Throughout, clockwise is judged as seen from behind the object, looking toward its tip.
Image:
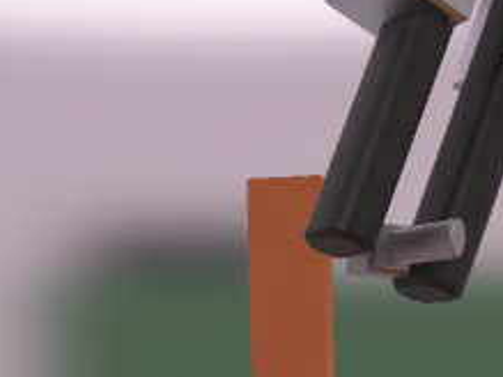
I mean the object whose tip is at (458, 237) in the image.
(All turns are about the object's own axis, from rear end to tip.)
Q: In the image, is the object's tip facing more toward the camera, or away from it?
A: toward
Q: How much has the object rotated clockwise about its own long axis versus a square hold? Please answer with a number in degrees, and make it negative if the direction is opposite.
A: 19
